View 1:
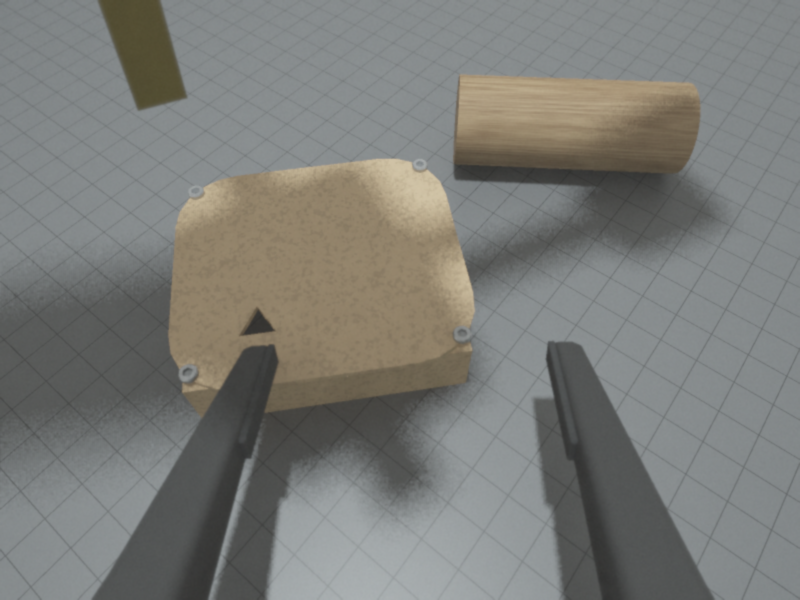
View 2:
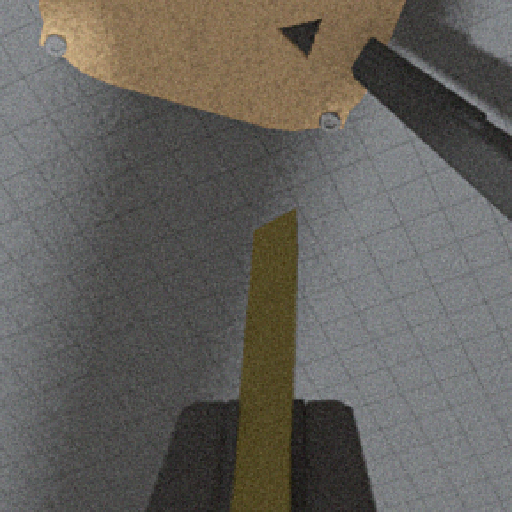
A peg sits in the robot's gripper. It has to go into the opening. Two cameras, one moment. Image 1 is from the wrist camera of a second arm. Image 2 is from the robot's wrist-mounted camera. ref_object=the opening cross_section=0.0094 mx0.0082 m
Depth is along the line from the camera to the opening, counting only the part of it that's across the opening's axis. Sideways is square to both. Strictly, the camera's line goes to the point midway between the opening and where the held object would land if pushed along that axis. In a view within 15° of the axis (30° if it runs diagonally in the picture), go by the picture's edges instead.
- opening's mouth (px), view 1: x=257, y=324
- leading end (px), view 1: x=159, y=96
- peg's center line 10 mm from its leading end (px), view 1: x=139, y=36
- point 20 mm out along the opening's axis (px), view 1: x=238, y=278
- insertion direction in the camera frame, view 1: [0.01, 0.55, 0.83]
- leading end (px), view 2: x=282, y=229
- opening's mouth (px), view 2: x=302, y=36
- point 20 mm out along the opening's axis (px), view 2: x=301, y=82
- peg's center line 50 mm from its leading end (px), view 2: x=272, y=450
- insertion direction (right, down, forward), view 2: [0.05, -0.62, 0.79]
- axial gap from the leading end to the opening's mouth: 67.0 mm
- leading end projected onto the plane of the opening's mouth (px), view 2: x=289, y=40
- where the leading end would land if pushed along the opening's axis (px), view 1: x=251, y=317
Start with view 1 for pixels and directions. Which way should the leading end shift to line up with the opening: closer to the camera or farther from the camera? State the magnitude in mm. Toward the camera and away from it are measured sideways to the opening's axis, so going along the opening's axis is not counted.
closer, 2.5 mm
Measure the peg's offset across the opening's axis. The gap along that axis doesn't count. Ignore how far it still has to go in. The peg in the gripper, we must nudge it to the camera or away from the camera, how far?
To the camera, 2.5 mm.
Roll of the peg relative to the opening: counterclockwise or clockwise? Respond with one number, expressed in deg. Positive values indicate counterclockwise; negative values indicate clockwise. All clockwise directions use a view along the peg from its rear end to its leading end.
19.5
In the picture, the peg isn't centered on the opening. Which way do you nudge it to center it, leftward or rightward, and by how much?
Rightward, 0.8 mm
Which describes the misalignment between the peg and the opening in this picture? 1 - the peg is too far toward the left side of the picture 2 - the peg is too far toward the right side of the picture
1
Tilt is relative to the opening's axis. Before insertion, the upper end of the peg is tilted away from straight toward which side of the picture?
Right
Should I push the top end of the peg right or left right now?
Left
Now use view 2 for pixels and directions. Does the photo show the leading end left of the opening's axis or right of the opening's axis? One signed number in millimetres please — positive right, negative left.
-2.5
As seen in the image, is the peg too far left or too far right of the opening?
Too far left
